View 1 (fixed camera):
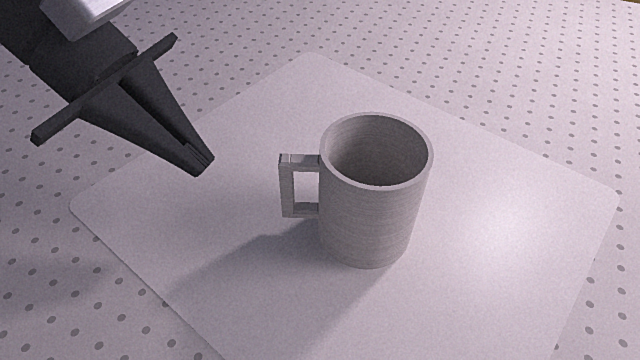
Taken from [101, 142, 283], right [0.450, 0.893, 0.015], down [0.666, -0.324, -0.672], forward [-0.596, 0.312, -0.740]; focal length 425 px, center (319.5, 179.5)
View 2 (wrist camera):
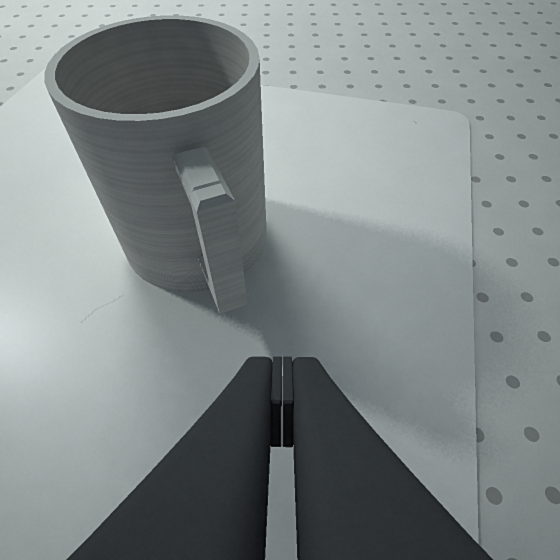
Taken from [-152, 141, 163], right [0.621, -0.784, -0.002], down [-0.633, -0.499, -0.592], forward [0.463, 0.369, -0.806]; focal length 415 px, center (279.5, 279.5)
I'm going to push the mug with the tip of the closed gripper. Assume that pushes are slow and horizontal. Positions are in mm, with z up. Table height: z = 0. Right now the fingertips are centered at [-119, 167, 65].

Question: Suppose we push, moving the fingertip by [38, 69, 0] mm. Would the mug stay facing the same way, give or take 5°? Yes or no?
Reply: Yes

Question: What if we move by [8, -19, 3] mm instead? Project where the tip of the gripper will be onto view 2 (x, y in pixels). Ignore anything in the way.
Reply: [363, 392]

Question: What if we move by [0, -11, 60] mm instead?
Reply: [349, 231]

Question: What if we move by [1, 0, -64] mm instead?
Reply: [284, 441]
